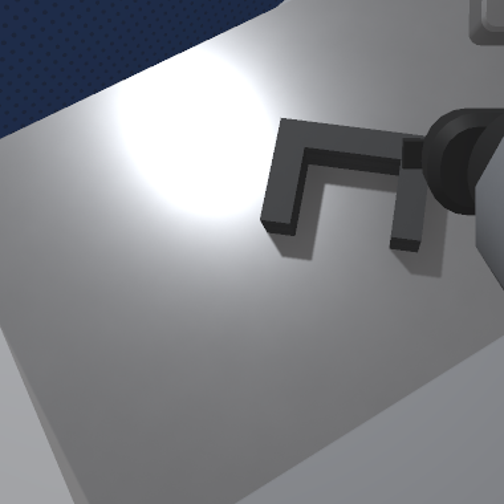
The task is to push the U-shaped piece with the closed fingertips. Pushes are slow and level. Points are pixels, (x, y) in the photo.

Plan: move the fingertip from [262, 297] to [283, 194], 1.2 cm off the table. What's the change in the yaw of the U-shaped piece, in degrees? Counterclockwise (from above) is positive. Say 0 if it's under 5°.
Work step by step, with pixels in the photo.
In the photo, it goes mostly up.
The center of mass is at [351, 174].
The push's line passes left of the center of mass.
Pushing up, left of the center of mass, turns it clockwise.
Answer: -17
